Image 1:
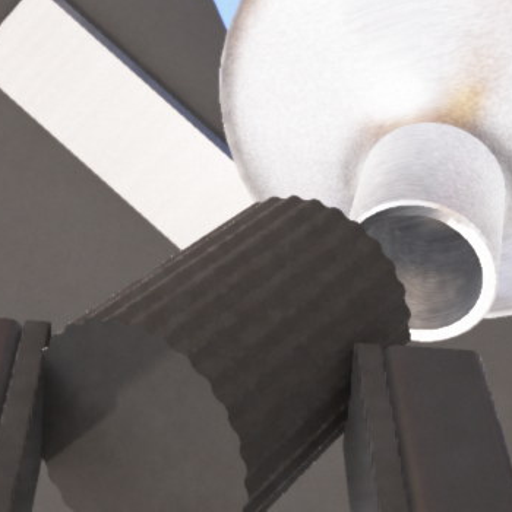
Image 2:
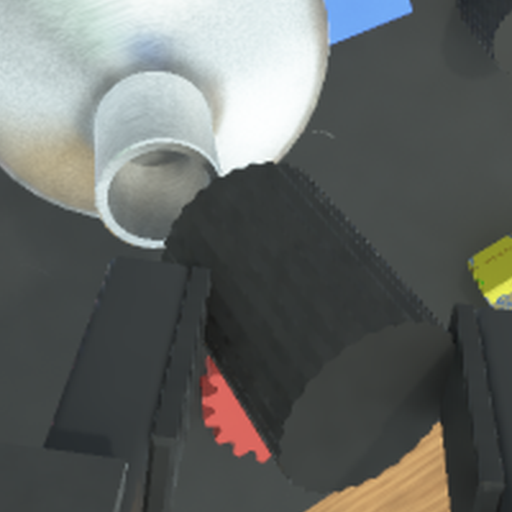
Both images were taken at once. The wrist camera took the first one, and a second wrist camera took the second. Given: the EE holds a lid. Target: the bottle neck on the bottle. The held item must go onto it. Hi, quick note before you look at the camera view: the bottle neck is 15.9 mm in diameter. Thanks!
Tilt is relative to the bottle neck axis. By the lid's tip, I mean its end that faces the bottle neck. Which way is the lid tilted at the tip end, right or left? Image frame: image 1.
Right

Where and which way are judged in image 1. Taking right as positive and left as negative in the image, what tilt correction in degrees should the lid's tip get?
-20°

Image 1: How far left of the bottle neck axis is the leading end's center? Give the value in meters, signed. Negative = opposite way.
0.0094

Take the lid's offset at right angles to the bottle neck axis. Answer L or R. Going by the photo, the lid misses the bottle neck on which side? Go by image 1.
L

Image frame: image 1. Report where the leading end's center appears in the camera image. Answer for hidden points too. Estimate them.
(309, 301)

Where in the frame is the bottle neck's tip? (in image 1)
(416, 273)

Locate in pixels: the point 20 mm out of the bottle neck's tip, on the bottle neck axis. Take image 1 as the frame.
(394, 392)

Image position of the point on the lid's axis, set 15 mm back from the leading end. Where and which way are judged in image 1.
(225, 369)

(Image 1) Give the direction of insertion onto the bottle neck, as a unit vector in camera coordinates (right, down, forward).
[0.26, -0.29, 0.92]

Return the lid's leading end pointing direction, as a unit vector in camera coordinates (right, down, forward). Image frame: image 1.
[0.56, -0.19, 0.81]

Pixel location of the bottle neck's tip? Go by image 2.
(160, 195)

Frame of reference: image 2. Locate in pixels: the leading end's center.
(243, 237)

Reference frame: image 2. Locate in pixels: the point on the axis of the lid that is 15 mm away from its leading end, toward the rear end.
(305, 318)

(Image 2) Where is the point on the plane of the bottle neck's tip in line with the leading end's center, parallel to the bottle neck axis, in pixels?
(235, 197)

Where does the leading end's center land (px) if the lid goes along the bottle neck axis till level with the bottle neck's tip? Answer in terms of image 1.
(323, 255)
